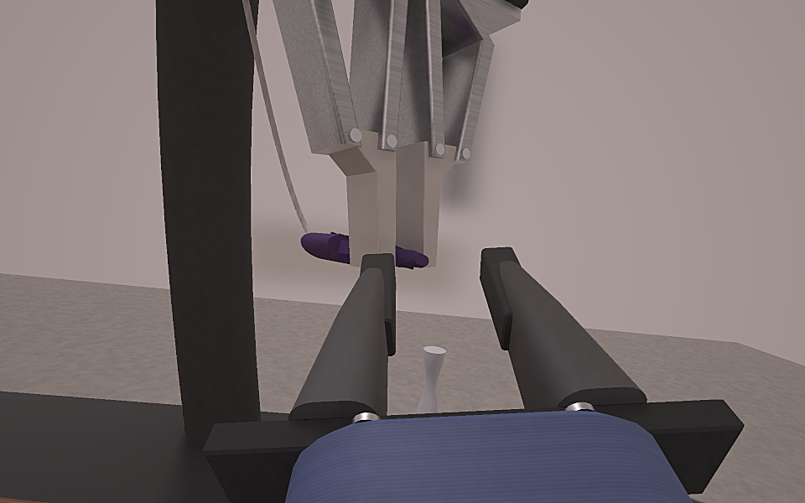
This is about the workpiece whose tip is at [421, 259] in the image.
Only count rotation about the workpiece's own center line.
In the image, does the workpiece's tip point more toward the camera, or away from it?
Toward
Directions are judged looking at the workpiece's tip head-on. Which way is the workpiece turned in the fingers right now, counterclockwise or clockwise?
Clockwise
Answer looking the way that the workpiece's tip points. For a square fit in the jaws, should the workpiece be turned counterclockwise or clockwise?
Clockwise
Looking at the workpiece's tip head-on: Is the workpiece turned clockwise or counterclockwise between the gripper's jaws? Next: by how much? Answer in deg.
Clockwise, 20.1 degrees
